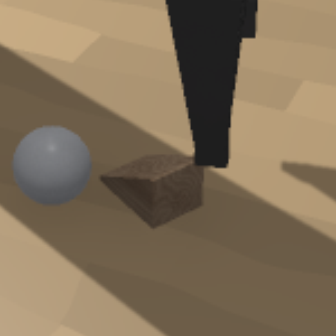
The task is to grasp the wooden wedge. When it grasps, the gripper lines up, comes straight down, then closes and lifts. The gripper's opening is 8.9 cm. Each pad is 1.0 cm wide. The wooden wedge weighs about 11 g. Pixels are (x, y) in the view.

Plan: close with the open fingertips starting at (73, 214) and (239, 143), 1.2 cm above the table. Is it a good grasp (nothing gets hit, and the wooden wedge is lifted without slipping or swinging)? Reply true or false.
true
